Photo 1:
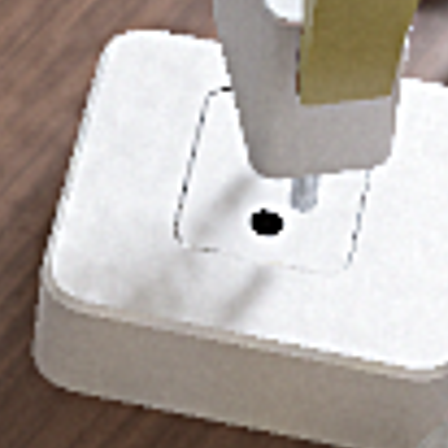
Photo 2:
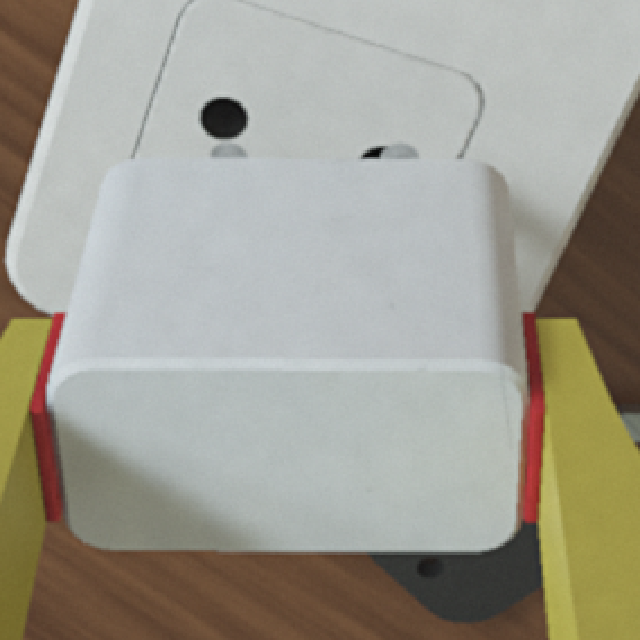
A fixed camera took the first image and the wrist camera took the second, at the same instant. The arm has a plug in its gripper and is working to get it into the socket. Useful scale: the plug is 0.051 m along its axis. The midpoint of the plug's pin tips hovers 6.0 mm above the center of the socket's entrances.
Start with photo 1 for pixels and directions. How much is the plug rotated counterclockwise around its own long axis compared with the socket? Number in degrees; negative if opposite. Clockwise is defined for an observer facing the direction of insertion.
20
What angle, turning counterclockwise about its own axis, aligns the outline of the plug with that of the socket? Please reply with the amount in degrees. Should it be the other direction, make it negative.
-20
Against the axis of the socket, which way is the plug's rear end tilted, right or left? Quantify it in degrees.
4° left
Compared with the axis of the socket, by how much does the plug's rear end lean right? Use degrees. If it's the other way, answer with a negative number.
-4
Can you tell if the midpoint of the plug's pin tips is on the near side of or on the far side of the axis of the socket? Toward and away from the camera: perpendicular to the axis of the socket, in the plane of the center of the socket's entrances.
near side
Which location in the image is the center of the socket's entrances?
(277, 179)
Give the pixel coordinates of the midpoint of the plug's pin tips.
(291, 160)
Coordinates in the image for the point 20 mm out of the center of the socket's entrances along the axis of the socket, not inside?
(294, 93)
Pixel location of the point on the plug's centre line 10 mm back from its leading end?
(296, 116)
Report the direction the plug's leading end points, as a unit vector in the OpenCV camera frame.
[0.06, 0.55, 0.84]
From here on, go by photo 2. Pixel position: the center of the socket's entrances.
(303, 143)
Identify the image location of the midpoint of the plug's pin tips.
(314, 157)
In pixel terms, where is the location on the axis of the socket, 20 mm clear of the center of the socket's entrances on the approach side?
(299, 231)
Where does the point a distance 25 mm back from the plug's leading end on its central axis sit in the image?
(304, 288)
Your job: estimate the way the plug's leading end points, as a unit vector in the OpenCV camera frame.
[0.01, -0.55, 0.83]
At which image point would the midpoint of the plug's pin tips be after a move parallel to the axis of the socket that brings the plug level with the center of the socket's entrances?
(315, 132)
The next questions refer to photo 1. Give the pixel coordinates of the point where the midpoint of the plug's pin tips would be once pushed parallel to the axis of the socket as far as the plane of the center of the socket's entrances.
(286, 185)
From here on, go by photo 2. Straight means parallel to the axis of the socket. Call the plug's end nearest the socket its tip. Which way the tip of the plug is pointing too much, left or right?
It points too much to the right.
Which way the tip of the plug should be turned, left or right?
It should be turned to the left.
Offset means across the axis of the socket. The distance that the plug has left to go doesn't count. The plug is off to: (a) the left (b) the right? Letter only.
b
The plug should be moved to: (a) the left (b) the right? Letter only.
a
